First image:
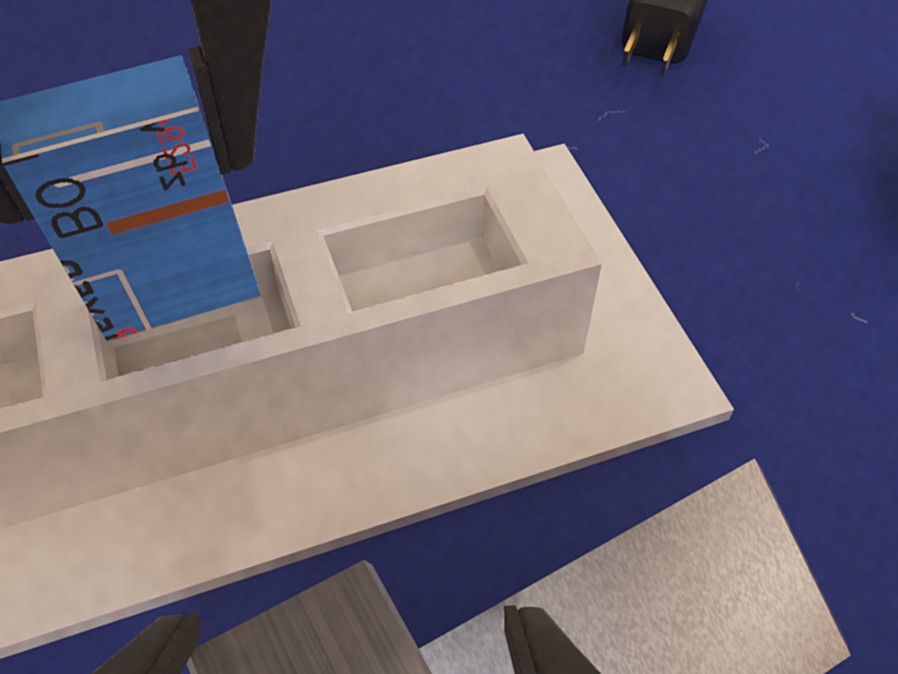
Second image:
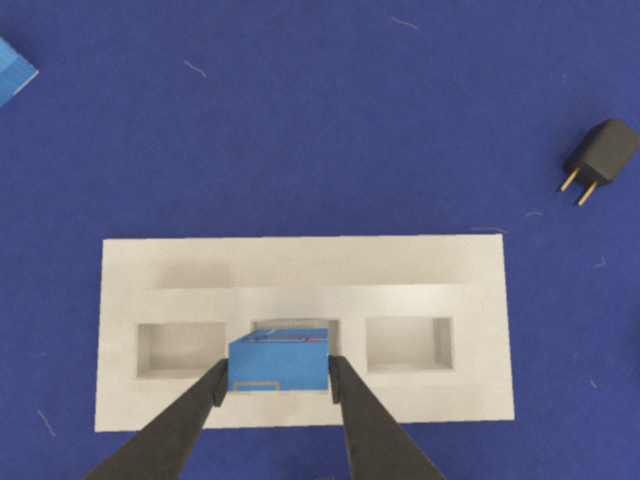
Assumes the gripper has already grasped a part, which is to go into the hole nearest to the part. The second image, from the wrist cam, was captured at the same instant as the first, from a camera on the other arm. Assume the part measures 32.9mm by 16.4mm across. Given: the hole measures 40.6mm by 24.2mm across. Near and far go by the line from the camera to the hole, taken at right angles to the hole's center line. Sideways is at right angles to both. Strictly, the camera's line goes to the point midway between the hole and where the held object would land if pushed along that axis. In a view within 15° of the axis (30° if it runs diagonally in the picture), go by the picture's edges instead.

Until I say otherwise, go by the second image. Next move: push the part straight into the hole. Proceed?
Not yet. Tilt the part's back end 3° right, pivoting on its tip. Then slide it straight in.
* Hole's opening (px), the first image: [191, 307]
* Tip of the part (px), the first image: [178, 290]
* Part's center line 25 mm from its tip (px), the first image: [142, 209]
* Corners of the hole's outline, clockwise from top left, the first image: [90, 291], [269, 246], [294, 324], [104, 376]
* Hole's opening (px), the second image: [296, 347]
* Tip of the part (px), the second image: [292, 347]
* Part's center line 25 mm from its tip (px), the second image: [286, 356]
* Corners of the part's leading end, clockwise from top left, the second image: [256, 329], [328, 328], [329, 365], [256, 366]
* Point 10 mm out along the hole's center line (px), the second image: [295, 350]
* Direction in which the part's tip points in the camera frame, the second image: [0.02, 0.12, 0.99]
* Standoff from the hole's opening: 5.5 mm
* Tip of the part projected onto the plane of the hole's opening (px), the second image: [293, 345]
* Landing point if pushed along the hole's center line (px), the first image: [184, 306]
